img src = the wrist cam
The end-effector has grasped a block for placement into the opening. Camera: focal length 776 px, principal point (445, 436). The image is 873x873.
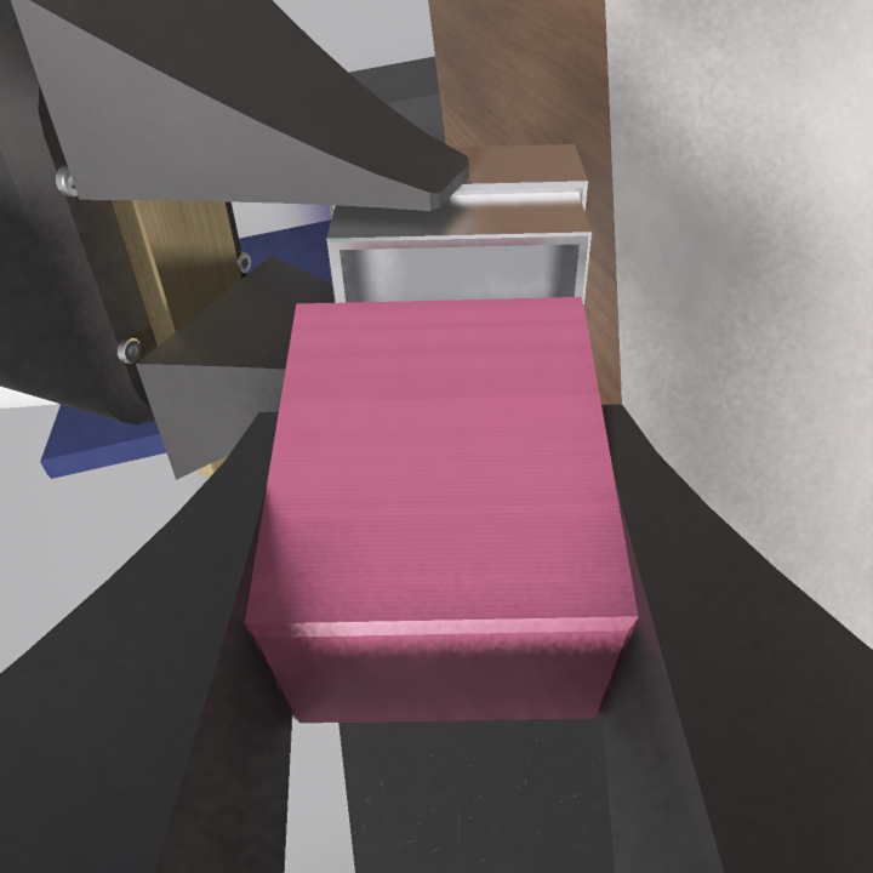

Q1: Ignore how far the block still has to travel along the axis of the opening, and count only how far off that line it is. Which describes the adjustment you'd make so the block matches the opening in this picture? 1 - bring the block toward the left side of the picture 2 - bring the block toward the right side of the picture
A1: 2
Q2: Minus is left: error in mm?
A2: -3 mm
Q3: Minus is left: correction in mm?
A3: 3 mm
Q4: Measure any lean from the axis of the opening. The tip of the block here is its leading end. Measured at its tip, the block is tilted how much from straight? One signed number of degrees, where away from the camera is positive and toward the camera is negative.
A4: -11°
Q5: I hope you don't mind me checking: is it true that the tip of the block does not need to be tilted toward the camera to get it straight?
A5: Yes
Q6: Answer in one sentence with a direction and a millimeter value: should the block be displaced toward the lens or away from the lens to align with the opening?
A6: It should be displaced 5 mm away from the lens.
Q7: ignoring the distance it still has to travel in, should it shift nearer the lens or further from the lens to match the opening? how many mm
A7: further from the lens, 5 mm
